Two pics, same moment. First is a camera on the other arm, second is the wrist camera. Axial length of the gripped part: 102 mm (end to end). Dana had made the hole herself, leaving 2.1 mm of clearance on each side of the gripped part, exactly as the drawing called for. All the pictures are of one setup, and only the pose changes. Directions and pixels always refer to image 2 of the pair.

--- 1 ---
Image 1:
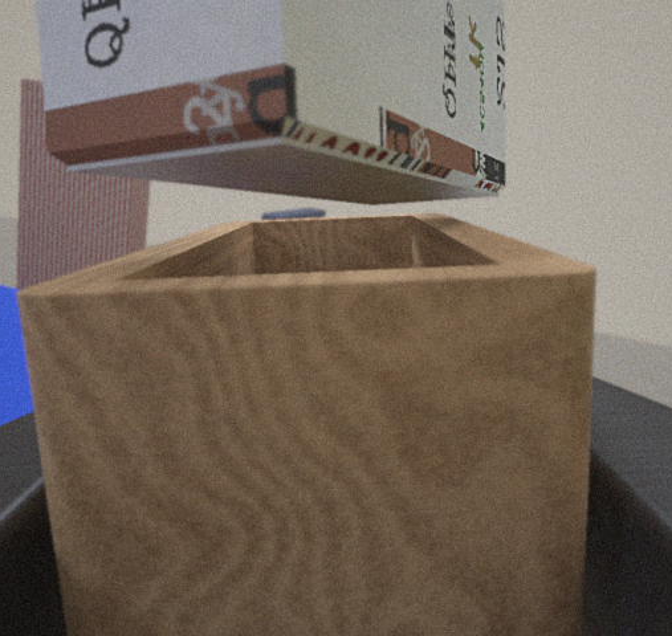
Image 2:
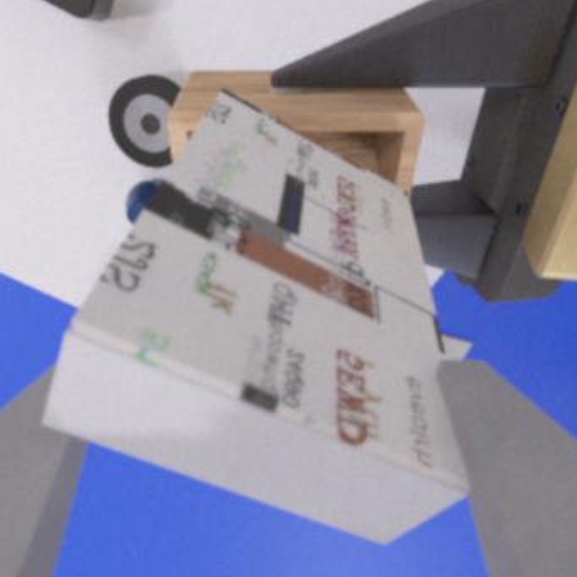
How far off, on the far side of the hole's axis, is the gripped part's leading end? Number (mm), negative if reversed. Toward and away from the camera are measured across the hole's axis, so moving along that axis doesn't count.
-2.4
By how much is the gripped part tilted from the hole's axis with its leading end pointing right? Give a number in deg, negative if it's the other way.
6.0
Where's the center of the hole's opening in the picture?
[294, 175]
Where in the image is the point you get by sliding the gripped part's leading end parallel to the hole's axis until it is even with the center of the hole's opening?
[300, 167]
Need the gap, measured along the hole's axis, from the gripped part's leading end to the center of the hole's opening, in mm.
5.5

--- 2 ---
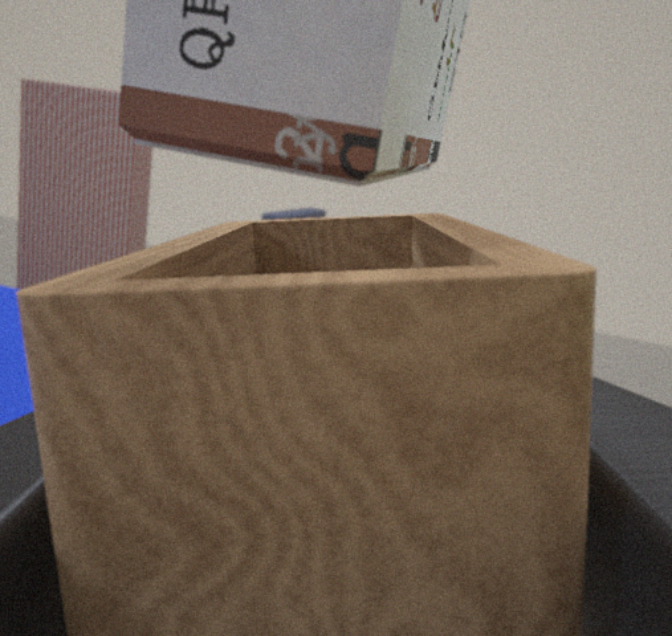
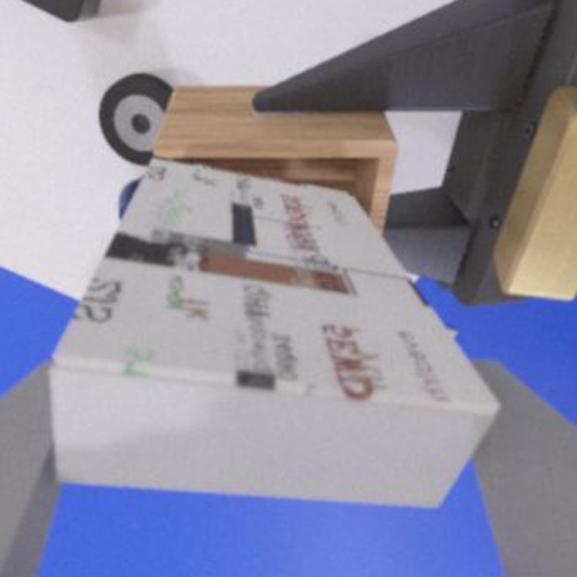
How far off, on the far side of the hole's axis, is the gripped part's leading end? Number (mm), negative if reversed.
-0.2
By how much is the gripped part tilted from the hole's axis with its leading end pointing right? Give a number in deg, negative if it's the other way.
-4.1
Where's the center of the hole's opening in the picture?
[275, 196]
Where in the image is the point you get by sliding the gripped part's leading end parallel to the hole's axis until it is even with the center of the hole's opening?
[250, 195]
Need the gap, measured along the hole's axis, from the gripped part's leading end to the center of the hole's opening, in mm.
8.8

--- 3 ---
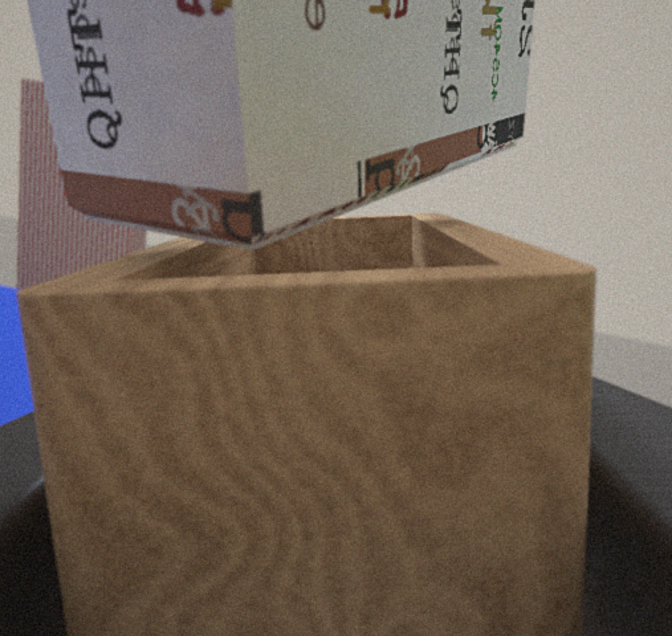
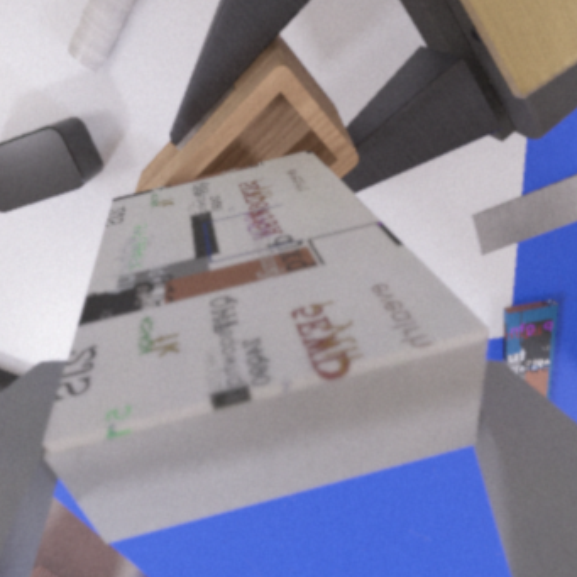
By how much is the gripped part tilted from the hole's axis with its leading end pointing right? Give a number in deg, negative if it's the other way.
-6.6
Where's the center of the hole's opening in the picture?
[234, 198]
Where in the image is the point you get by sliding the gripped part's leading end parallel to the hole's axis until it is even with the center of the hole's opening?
[221, 198]
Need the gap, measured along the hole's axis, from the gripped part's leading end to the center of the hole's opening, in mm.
6.8

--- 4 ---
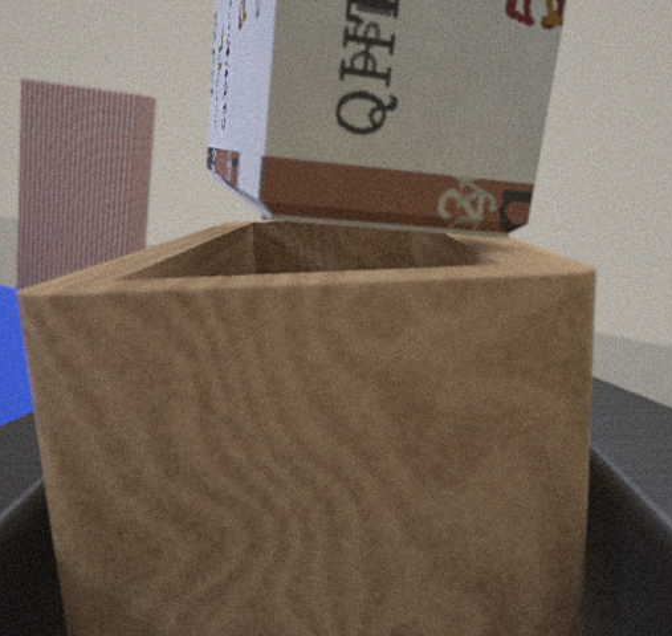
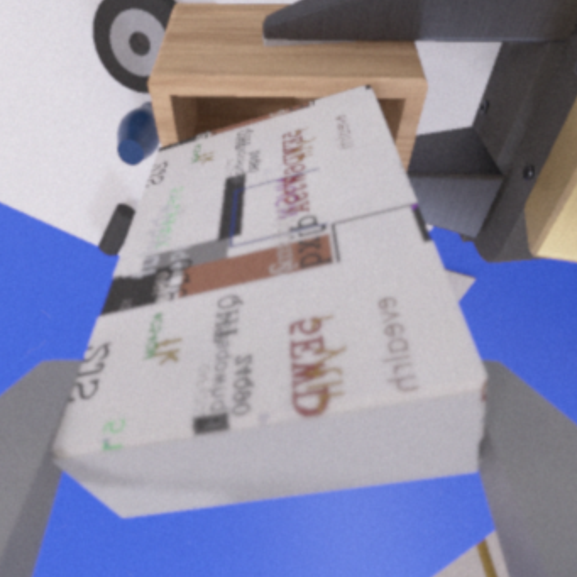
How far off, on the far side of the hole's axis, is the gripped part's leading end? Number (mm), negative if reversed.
1.2
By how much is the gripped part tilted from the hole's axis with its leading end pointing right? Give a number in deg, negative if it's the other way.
-1.6
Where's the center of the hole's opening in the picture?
[286, 141]
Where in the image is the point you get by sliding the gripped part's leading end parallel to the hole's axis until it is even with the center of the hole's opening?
[271, 145]
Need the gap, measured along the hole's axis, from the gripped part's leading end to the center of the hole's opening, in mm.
4.2

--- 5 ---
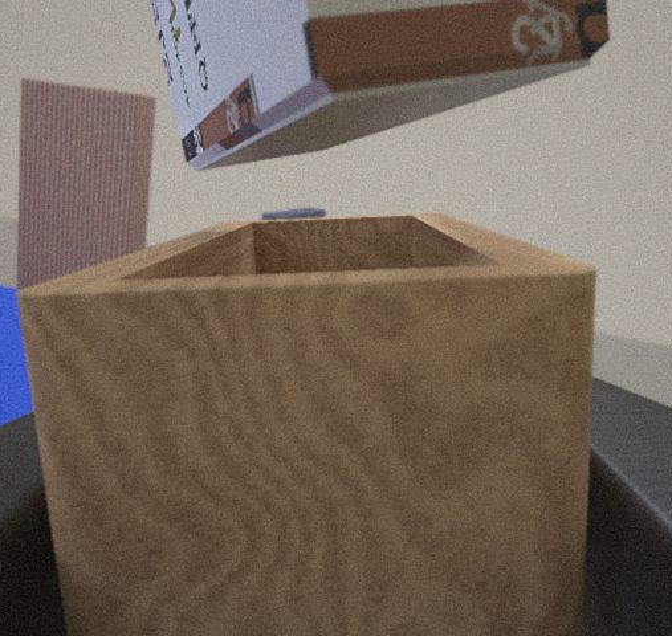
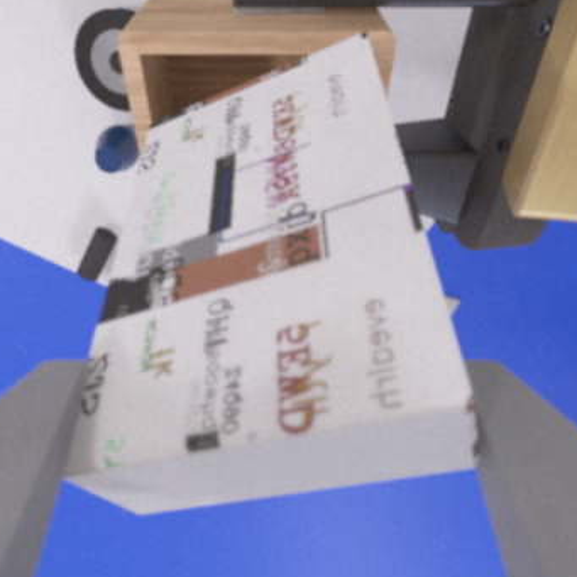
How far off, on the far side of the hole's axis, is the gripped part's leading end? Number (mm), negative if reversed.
-1.0
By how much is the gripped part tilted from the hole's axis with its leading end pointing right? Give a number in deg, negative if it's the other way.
-0.7
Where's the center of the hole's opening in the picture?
[258, 105]
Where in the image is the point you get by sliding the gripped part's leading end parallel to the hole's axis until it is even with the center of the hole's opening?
[267, 102]
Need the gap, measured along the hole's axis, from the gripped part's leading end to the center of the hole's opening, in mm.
11.1
